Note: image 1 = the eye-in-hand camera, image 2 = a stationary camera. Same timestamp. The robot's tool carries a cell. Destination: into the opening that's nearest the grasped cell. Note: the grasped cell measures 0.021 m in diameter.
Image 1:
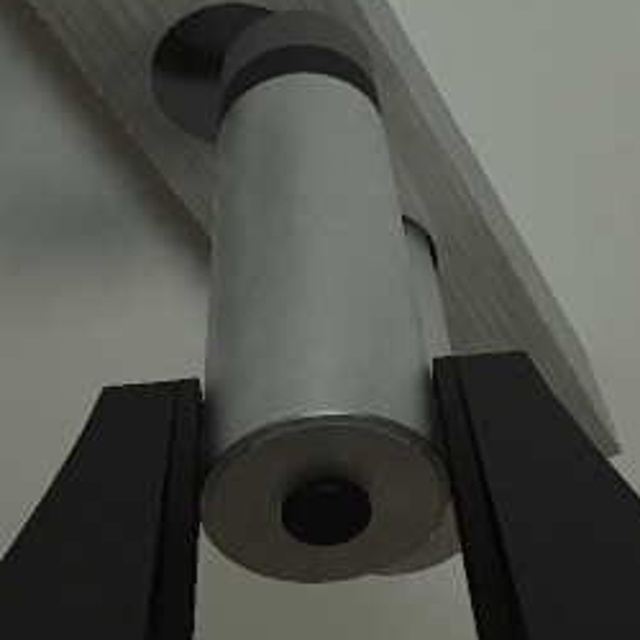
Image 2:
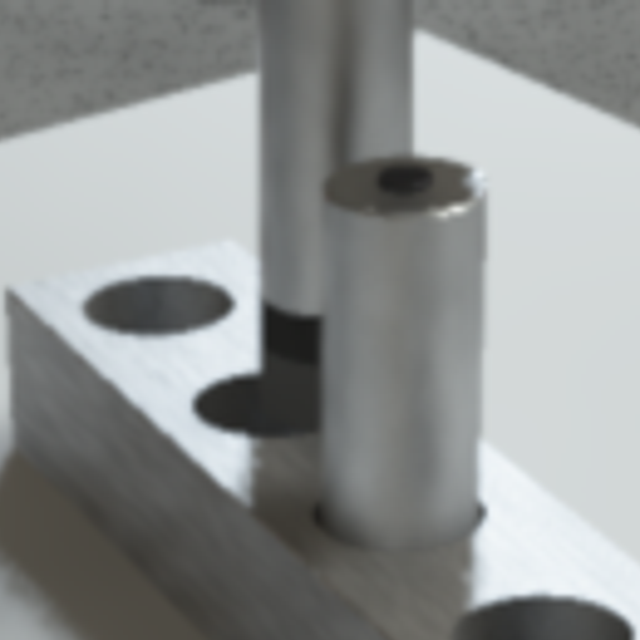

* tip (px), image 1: [297, 75]
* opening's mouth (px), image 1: [234, 77]
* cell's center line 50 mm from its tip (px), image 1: [314, 331]
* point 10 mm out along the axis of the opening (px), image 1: [233, 115]
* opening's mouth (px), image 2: [272, 403]
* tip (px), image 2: [334, 402]
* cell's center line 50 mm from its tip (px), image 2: [335, 55]
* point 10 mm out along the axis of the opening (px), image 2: [272, 337]
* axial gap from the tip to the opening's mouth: 0 mm
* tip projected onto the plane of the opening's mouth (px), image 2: [334, 403]
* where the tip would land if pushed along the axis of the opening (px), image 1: [297, 75]

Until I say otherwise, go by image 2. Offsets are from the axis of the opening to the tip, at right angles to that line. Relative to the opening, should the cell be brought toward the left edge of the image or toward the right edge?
It should be brought toward the left edge.

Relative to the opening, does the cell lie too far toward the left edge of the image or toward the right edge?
It lies too far toward the right edge.
